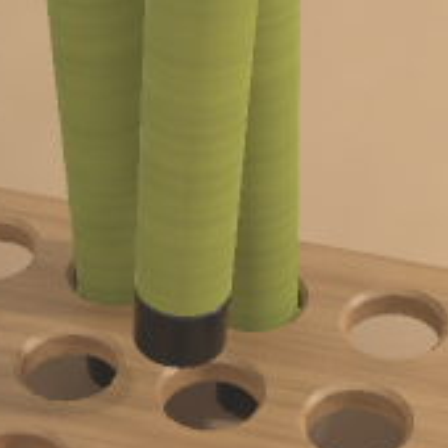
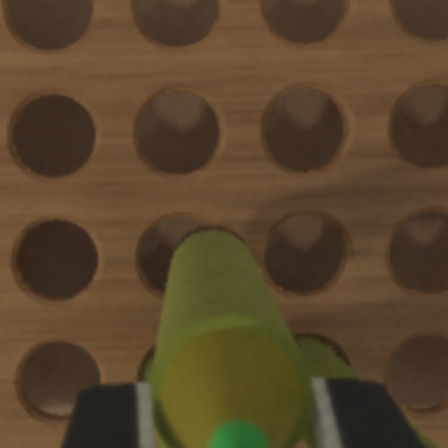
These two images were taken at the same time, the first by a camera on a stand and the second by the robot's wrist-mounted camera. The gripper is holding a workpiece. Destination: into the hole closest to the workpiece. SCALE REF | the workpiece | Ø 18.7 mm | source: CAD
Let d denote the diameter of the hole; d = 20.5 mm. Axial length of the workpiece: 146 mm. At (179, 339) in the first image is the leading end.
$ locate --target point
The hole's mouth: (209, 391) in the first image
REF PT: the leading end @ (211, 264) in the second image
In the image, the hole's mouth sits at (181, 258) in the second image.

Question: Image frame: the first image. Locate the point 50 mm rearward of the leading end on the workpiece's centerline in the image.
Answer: (192, 131)
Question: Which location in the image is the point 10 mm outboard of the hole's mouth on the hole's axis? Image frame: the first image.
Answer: (208, 354)
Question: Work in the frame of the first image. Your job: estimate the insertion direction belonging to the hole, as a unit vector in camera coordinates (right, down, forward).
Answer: [0.04, 0.64, 0.76]
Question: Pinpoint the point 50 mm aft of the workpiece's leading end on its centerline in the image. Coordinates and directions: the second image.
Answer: (216, 298)
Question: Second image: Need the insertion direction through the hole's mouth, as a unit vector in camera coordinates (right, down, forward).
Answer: [0.02, -0.13, 0.99]
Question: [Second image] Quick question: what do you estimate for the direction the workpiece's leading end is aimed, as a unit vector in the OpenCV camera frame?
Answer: [0.12, -0.13, 0.98]
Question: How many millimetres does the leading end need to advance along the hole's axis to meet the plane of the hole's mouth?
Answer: 12.7 mm
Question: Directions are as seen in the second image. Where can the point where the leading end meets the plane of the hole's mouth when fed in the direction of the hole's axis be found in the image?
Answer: (205, 257)
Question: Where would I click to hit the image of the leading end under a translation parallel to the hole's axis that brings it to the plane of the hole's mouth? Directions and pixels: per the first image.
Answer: (182, 386)
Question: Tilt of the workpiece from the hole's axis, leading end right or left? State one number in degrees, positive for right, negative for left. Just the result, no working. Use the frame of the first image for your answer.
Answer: -5.1
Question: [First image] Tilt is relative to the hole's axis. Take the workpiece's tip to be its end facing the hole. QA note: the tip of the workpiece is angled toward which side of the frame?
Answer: Left
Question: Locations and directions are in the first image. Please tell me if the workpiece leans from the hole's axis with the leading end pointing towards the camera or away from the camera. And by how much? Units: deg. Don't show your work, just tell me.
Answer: away, 1.9°
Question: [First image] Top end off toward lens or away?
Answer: toward
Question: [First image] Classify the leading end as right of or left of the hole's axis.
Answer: left
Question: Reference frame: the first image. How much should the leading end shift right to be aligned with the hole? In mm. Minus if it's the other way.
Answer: 5.6
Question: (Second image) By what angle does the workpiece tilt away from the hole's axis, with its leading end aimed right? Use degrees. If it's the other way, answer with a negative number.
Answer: 5.5
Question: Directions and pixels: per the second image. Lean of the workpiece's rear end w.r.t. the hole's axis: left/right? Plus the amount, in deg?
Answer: left, 5.5°
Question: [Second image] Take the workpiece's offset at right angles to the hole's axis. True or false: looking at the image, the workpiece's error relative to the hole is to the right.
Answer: True
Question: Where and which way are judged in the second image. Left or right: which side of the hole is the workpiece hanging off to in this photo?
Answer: right
